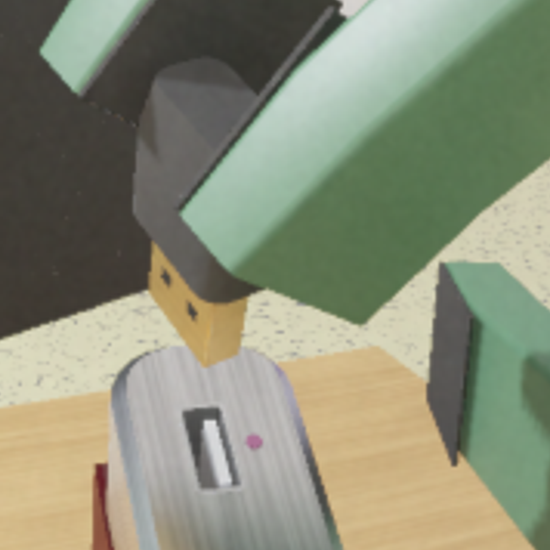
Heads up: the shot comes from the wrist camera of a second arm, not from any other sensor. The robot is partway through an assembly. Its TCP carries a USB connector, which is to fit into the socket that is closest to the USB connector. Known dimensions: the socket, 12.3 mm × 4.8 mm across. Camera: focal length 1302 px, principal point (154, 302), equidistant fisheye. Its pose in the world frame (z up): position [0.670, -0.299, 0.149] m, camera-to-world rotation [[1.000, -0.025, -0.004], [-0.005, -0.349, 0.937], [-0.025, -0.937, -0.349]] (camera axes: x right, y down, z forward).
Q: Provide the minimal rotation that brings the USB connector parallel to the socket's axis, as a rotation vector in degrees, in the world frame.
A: [-3, -1, 0]
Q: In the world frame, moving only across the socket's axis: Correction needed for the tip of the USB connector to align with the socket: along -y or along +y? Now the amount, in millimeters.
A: -y, 1 mm
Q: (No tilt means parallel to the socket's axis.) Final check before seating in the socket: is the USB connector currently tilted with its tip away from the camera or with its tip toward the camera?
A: It is tilted with its tip 3° away from the camera.
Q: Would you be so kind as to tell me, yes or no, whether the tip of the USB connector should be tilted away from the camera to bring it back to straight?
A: No
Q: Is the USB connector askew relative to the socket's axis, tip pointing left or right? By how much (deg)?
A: Left, 1°
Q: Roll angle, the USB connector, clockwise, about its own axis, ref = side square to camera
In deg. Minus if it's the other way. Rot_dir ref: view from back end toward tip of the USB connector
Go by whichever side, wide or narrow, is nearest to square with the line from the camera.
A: -36
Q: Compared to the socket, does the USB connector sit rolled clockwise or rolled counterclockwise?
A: Counterclockwise
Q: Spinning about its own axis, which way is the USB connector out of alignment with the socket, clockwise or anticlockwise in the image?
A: It's out anticlockwise.
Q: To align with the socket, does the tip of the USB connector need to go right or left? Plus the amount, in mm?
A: Right, 4 mm
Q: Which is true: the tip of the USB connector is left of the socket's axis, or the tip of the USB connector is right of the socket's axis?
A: Left
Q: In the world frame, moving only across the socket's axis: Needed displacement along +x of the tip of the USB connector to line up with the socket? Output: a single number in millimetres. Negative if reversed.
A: +3
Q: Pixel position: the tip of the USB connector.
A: (193, 323)
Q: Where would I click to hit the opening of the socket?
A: (210, 447)
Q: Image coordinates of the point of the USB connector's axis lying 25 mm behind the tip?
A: (215, 145)
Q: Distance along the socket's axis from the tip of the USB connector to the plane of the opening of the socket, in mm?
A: 19 mm
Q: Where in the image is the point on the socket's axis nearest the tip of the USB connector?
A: (225, 332)
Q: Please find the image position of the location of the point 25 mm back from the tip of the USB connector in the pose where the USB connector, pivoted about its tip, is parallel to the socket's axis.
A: (211, 137)
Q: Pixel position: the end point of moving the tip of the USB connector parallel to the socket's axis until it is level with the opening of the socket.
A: (181, 439)
